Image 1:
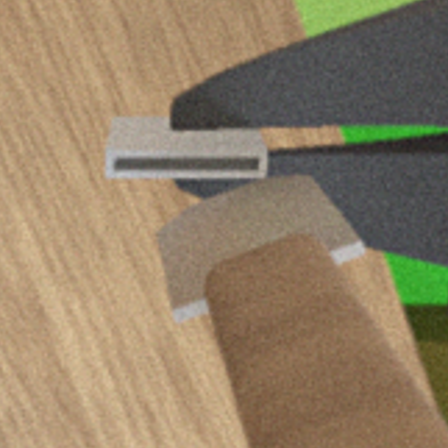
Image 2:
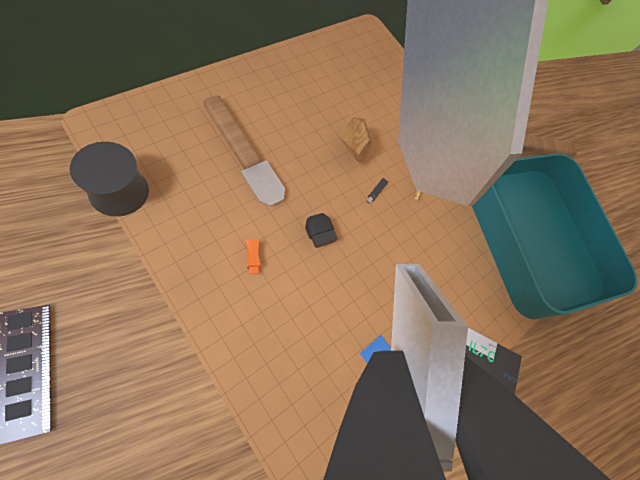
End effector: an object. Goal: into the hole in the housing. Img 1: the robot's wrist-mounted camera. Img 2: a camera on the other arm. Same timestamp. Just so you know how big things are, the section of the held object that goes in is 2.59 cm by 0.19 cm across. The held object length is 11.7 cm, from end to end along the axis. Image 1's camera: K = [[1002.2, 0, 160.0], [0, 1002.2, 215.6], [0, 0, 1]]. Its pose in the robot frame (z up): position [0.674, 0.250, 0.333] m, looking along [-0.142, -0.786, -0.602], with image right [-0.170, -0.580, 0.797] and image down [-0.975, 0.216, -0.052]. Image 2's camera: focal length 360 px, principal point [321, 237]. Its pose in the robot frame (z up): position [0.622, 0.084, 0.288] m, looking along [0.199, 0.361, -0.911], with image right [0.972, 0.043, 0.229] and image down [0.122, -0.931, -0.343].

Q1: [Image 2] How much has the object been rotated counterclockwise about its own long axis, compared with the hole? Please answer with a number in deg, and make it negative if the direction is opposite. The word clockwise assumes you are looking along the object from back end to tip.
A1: 21

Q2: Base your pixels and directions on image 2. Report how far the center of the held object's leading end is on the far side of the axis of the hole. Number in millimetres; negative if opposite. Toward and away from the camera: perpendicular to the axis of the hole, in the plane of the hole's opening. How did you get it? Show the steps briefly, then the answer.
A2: Image 2: tip at [441, 197], hole at [424, 288]
Image 1: tip at [227, 194], hole at [186, 164]
Let g be the gap along the axis, d the offset away from image 2's camera, and s the offset to the right in image 2
s ≈ 1.7 mm
In image 2 it looks 14.9 mm out along the axis: 0.93 g + 0.37 d = 14.9
In image 1 it looks 6.3 mm across the axis (right is positive): -0.92 d + 0.39 s = 6.3
Solving: g = 18.5 mm, d = -6.1 mm
Answer: -6.1

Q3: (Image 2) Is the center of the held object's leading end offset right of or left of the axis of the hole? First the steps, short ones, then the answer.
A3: Tip at [441, 197], hole at [424, 288]
Gap along the axis ≈ 18.5 mm
Pushed straight in, it lands at [432, 302]
Its miss has a component of 9.5 px right
Scale that way ≈ 5.71 px/mm
Offset = 9.5 / 5.71 = 1.7 mm
Answer: Right

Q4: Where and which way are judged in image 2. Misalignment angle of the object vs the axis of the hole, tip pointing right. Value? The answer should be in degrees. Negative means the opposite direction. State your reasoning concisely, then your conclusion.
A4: Tip at [441, 197]
20 mm back along its center line: [456, 61]
If it were straight, that would be at [453, 63]
The difference has a component of 3.3 px right
At about 7.25 px/mm, that's 3.3 / 7.25 = 0.5 mm
Its back end leans asin(0.5 / 20) = 1° that way, so its tip points left
Answer: -1
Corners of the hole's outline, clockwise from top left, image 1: [113, 156], [259, 157], [259, 171], [113, 171]
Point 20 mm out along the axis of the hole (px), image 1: [189, 195]
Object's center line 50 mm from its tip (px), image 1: [283, 313]
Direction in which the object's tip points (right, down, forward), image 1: [-0.07, -0.30, 0.95]
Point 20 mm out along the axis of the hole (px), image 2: [432, 183]
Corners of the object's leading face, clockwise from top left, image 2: [416, 190], [420, 190], [472, 205], [467, 206]
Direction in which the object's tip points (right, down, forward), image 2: [0.00, 0.95, 0.31]
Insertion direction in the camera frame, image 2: [0.00, 0.97, 0.25]
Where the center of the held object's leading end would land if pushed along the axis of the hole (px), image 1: [221, 165]
